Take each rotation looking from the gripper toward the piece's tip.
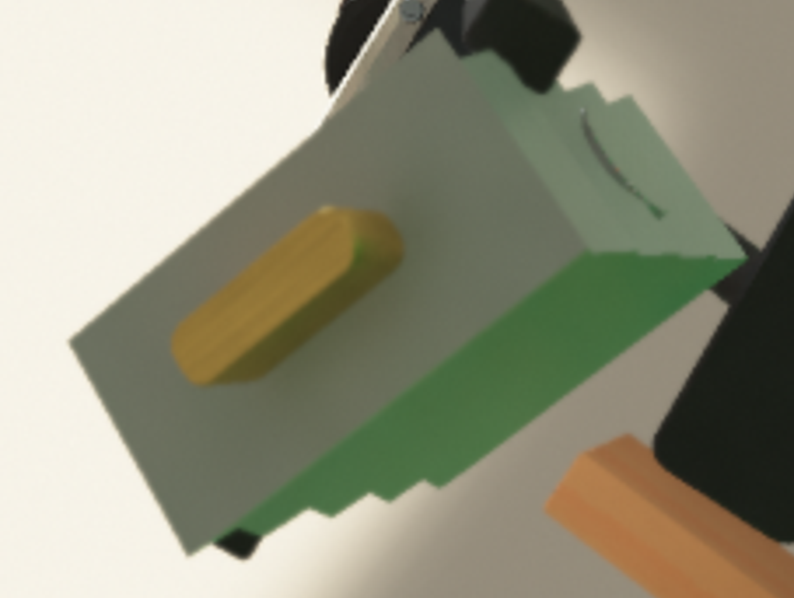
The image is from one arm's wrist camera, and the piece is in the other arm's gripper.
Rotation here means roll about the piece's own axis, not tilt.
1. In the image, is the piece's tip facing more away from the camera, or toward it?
toward
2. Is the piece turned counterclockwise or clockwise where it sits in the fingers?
counterclockwise
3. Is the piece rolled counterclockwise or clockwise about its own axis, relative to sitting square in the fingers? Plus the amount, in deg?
counterclockwise, 19 degrees
